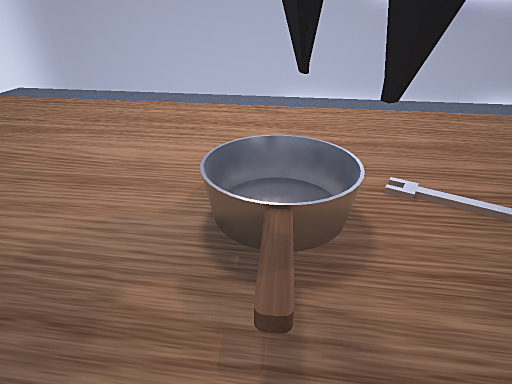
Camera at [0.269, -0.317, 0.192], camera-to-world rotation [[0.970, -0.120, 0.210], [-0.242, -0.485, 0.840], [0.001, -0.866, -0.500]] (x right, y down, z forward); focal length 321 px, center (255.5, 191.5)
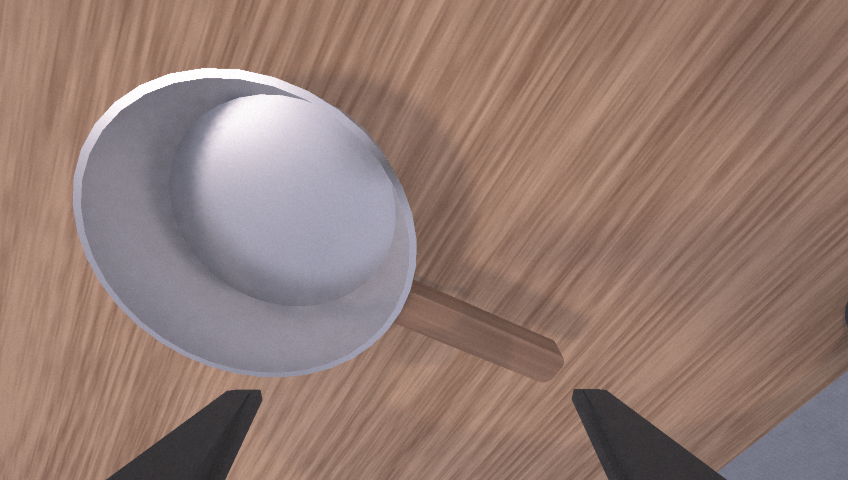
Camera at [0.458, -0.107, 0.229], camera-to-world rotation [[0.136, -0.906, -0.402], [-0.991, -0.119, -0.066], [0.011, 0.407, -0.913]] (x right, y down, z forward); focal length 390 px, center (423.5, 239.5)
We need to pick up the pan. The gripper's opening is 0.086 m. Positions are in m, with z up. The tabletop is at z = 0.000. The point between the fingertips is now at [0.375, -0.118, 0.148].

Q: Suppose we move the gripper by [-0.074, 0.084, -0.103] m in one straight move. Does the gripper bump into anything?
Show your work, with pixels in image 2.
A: Path of the gripper's tip: [417, 393] to [258, 339]
Height above the table: 0.148 m to 0.045 m
After 0.135 m, a finger hits the pan at [177, 345].
Answer: Yes
